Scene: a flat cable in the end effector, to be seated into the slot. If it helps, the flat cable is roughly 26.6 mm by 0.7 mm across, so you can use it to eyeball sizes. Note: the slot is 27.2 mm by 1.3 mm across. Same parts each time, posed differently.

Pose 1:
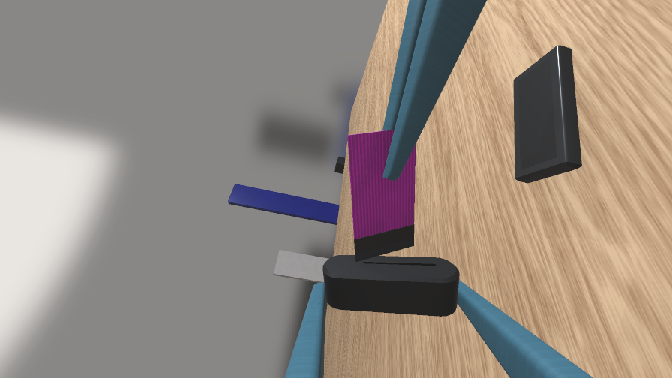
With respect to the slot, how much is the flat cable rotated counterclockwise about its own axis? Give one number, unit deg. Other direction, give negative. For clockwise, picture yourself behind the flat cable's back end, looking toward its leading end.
28.9
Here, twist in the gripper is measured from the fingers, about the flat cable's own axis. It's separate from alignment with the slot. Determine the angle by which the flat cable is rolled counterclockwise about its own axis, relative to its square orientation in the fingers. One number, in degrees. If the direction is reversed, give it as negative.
-3.6
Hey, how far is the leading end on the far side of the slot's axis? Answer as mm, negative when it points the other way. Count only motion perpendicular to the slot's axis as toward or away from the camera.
4.6
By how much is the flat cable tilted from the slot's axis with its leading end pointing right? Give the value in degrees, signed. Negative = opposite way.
0.0
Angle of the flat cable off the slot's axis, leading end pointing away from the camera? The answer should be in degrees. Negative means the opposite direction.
0.0
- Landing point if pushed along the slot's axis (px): (385, 255)
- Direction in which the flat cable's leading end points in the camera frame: [0.08, 0.95, 0.32]

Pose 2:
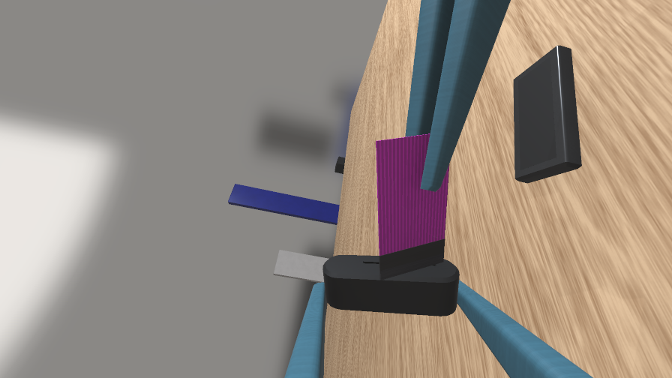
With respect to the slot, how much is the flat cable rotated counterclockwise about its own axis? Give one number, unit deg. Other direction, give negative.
27.5
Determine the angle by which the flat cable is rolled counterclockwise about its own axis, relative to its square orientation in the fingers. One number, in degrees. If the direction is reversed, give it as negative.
-18.4
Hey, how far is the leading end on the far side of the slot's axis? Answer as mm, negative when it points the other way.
-4.0
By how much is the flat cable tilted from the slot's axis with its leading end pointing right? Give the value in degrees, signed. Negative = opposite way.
0.0
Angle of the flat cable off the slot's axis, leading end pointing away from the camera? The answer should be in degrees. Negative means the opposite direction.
0.0
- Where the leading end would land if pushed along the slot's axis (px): (412, 270)
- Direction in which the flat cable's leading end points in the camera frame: [0.08, 0.95, 0.32]

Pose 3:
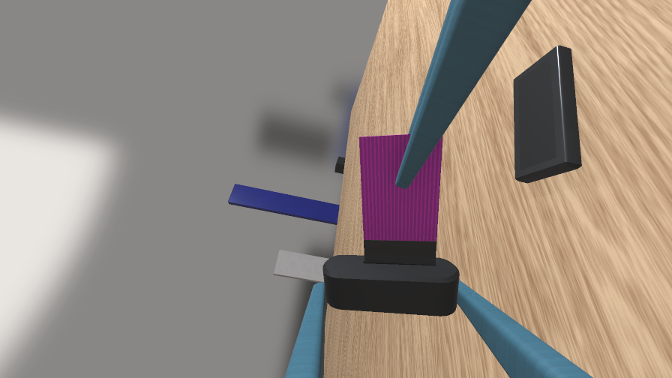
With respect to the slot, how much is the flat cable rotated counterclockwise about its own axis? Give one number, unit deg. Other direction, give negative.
0.0
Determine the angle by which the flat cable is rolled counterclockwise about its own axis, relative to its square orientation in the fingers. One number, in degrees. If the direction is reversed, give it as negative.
0.0
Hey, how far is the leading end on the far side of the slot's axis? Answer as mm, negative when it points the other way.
-0.3
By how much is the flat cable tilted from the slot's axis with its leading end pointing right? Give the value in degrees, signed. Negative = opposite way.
-0.3
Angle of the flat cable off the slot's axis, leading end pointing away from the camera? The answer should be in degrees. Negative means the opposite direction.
0.0
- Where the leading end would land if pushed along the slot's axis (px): (399, 263)
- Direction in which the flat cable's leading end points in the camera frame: [0.07, 0.95, 0.32]

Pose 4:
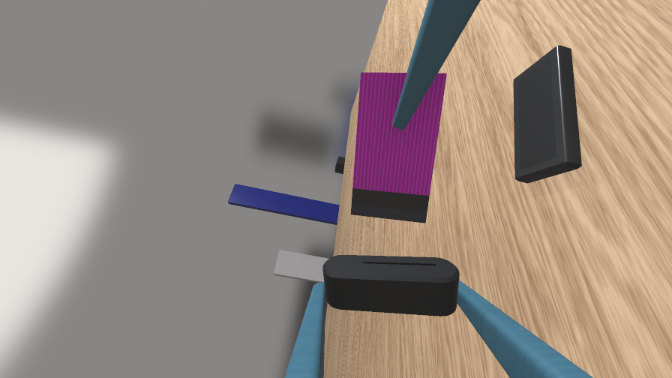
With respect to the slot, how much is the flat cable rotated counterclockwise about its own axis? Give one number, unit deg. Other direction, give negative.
-1.6
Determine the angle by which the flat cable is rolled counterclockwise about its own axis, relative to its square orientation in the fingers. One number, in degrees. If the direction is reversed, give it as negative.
-0.4
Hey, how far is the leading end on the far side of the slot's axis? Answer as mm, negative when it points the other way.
-1.4
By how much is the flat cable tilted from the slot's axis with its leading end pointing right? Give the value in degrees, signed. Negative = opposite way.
-6.3
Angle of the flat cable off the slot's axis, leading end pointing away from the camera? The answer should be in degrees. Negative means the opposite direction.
-6.7
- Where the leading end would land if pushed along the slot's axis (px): (387, 264)
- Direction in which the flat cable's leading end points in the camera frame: [-0.05, 0.97, 0.23]

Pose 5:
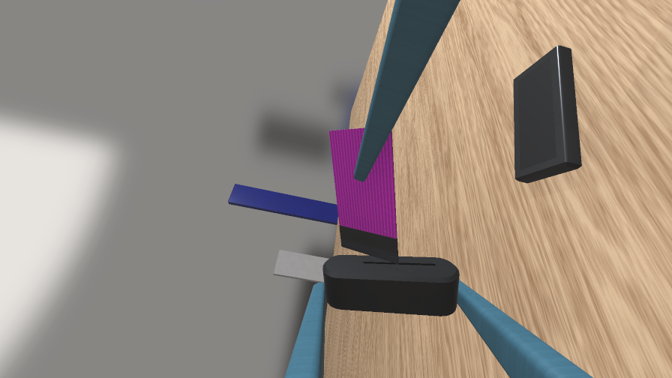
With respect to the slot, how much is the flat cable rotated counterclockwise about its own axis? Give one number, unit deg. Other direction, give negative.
-30.7
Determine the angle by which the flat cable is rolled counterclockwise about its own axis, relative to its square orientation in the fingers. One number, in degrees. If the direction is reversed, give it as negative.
-28.3
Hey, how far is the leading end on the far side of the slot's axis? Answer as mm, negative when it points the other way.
1.3
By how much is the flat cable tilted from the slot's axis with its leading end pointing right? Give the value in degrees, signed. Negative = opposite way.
2.1
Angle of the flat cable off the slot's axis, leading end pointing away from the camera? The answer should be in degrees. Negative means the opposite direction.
-3.4
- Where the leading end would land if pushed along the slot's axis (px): (367, 260)
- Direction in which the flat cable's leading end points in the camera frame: [0.11, 0.96, 0.25]

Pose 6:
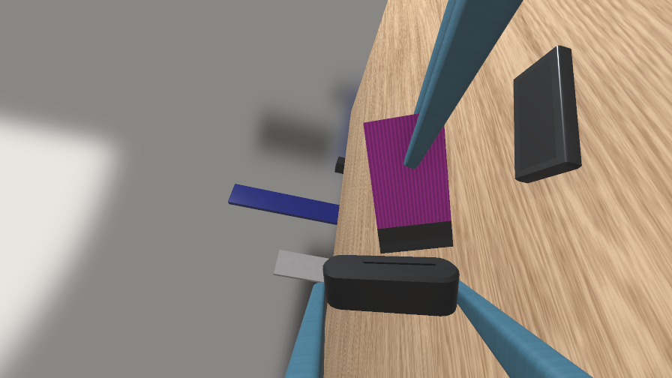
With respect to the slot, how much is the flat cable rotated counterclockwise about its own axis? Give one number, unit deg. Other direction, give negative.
4.8
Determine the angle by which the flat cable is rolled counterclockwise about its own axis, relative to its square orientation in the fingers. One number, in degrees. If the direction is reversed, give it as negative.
0.3
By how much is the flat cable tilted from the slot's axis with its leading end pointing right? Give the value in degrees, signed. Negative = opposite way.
6.2
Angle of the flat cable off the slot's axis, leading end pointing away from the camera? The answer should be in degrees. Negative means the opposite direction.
-5.9
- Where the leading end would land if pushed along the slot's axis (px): (415, 263)
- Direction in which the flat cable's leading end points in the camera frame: [0.16, 0.97, 0.19]

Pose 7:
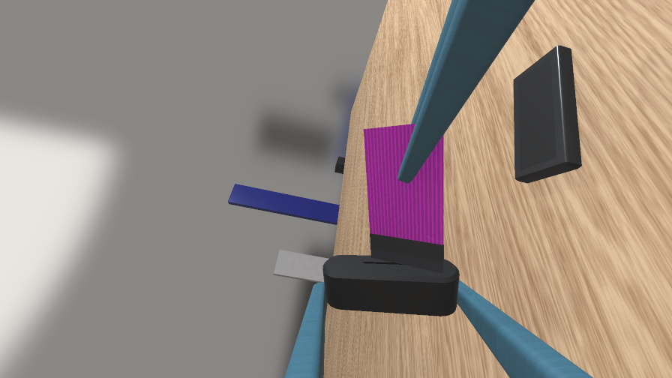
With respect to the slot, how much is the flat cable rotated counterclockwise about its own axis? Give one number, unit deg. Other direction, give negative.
-24.8
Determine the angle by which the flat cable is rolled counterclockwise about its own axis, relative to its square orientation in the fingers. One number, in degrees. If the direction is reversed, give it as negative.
-24.7
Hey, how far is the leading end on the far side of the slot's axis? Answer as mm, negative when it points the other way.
-5.7
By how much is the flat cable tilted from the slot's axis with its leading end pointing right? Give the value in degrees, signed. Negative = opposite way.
2.0
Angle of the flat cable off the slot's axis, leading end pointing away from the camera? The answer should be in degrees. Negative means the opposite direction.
-7.2
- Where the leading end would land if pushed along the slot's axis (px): (404, 272)
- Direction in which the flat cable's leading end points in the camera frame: [0.08, 0.98, 0.19]

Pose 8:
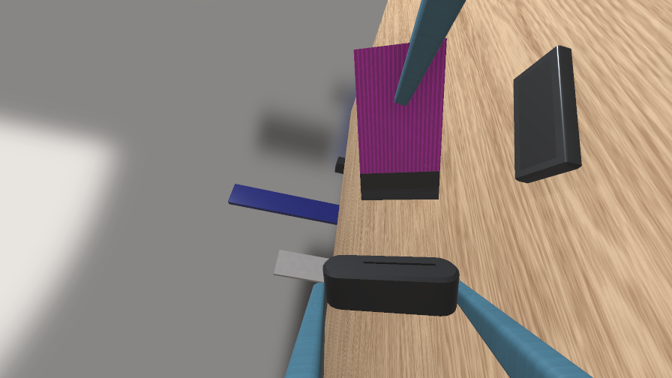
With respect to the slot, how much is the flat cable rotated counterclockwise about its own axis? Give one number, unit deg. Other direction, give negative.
0.0
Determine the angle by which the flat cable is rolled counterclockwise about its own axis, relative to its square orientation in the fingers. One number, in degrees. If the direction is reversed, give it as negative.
0.0
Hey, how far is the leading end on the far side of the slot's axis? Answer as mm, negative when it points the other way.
0.0
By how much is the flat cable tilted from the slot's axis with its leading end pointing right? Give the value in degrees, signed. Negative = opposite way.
0.0
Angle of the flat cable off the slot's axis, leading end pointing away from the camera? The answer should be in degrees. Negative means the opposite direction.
0.0
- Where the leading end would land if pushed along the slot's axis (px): (398, 263)
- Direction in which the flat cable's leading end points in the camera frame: [0.08, 0.95, 0.32]
